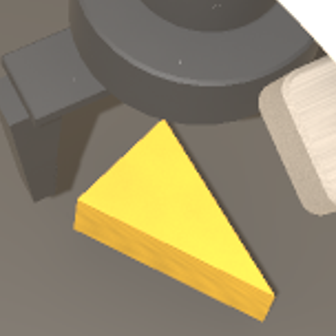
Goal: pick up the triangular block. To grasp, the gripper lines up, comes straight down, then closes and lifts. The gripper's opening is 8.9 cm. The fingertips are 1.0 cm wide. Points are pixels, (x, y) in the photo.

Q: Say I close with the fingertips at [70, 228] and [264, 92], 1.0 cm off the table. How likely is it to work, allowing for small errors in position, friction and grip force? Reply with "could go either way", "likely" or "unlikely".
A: likely
